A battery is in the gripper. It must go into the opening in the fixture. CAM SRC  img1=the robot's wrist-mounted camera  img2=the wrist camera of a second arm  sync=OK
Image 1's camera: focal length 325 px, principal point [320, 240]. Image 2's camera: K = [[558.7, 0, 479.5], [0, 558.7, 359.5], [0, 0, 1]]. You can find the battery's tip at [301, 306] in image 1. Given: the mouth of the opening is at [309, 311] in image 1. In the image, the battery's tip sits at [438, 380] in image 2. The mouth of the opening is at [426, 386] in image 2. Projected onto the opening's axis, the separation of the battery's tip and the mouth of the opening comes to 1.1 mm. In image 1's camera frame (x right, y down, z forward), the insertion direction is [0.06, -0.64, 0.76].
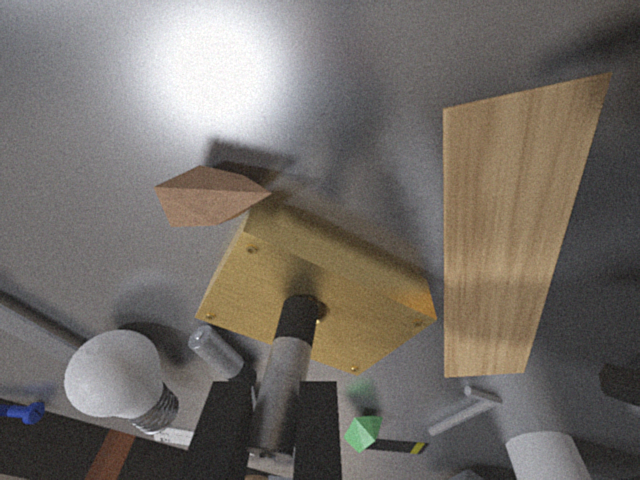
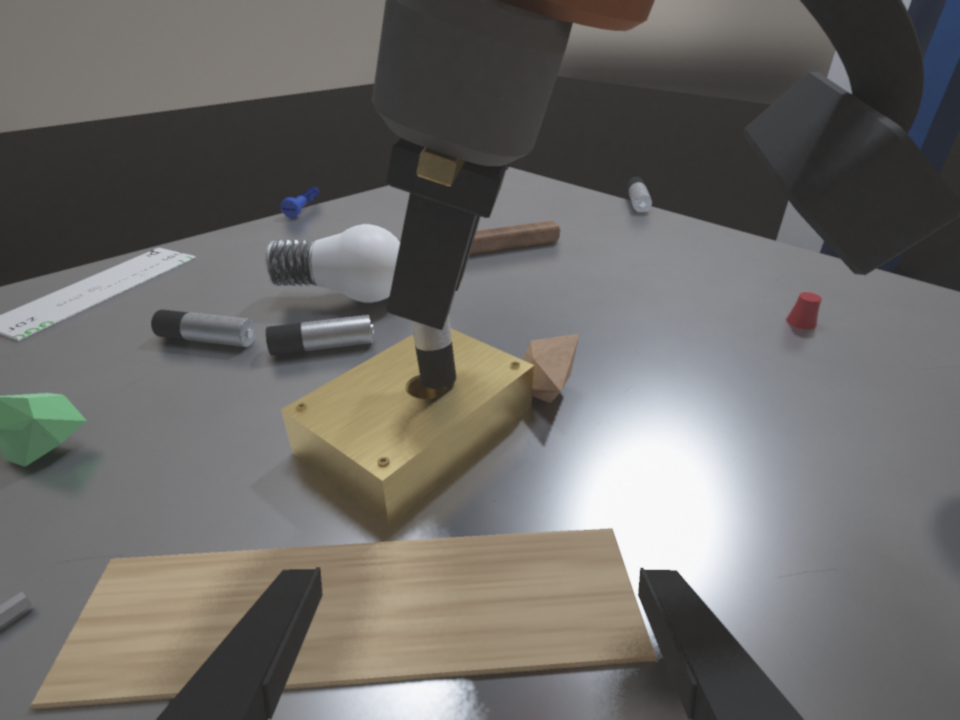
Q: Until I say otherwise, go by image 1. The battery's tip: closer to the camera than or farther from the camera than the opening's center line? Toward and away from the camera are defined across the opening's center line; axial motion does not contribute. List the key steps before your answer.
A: Image 1: tip at [301, 306], opening at [309, 311]
Image 2: tip at [438, 380], opening at [426, 386]
Let g be the gap along the axis, d the offset away from image 1's camera, and s the offset to the right in image 1
s ≈ -3.6 mm
In image 1 it looks -1.6 mm out along the axis: 0.8 g + 0.61 d + 0.01 s = -1.6
In image 2 it looks 5.1 mm across the axis (right is positive): -0.92 d - 0.38 s = 5.1
Solving: g = 1.1 mm, d = -4.1 mm
Answer: closer
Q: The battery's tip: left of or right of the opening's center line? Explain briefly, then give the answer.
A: Tip at [301, 306], opening at [309, 311]
Gap along the axis ≈ 1.1 mm
Pushed straight in, it lands at [301, 304]
Its miss has a component of 9.0 px left
Scale that way ≈ 2.51 px/mm
Offset = 9.0 / 2.51 = 3.6 mm
Answer: left
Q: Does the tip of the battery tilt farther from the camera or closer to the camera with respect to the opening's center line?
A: closer
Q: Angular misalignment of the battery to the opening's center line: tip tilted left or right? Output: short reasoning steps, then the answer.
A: Tip at [301, 306]
50 mm back along its center line: [268, 454]
If it were straight, that would be at [282, 451]
The difference has a component of 14.6 px left
At about 3.56 px/mm, that's 14.6 / 3.56 = 4.1 mm
Its tail end leans asin(4.1 / 50) = 5° that way, so its tip points right
Answer: right
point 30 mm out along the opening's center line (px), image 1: [302, 384]
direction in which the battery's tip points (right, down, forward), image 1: [0.15, -0.71, 0.69]
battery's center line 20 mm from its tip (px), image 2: [432, 334]
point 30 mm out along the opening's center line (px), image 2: [421, 319]
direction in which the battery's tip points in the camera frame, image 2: [0.09, 0.88, 0.47]
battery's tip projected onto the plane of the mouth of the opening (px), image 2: [439, 382]
